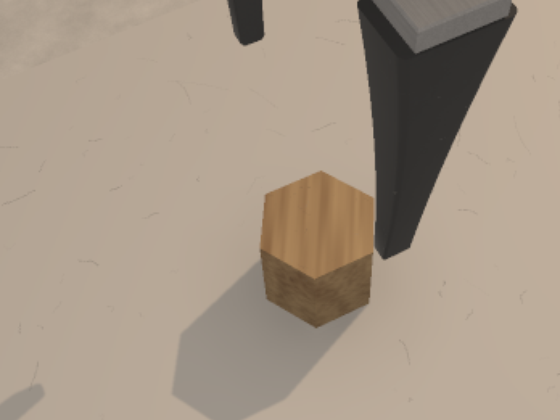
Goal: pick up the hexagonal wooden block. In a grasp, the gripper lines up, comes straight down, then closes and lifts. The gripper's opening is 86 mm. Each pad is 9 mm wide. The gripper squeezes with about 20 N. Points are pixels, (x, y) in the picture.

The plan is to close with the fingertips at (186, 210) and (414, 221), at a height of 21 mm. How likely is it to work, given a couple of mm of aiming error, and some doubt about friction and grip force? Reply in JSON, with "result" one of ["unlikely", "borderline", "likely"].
{"result": "borderline"}
